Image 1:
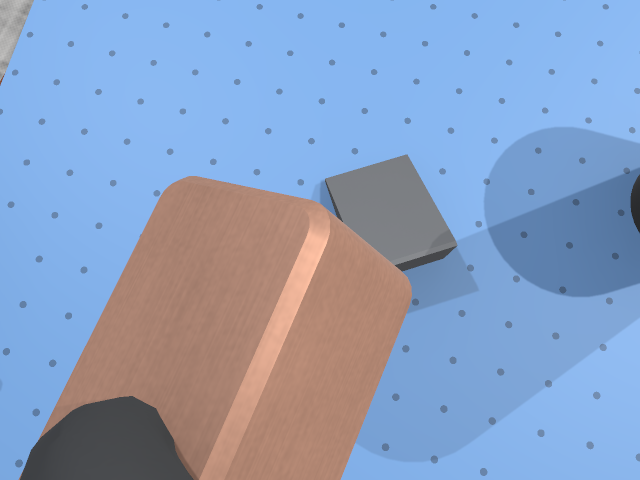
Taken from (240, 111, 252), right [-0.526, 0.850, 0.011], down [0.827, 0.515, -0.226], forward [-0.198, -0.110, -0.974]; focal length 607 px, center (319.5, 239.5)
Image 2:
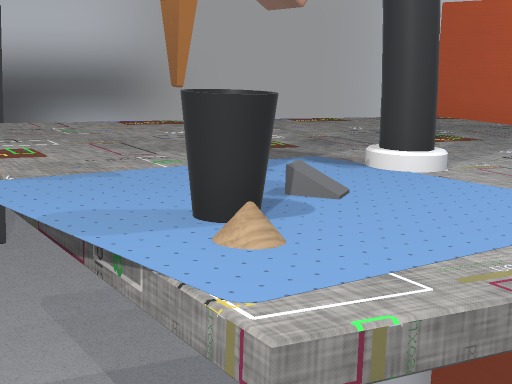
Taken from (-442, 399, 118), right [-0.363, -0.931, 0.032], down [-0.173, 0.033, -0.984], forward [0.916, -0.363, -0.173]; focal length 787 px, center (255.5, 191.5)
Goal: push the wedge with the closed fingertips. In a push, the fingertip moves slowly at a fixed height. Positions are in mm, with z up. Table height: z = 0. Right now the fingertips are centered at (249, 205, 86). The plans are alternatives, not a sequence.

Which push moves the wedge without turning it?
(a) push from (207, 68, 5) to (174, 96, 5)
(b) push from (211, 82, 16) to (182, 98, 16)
(b)

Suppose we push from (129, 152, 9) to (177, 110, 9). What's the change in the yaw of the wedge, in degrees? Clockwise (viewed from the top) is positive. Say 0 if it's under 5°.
41

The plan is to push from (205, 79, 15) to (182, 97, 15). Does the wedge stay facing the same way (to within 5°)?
Yes

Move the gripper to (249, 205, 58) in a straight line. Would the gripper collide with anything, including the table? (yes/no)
no

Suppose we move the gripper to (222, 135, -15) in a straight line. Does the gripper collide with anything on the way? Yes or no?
Yes

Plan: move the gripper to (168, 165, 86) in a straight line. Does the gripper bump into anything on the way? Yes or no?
No

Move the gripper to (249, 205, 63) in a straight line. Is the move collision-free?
Yes.

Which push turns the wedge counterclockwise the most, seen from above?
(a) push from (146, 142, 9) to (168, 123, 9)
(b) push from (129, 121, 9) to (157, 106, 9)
(b)
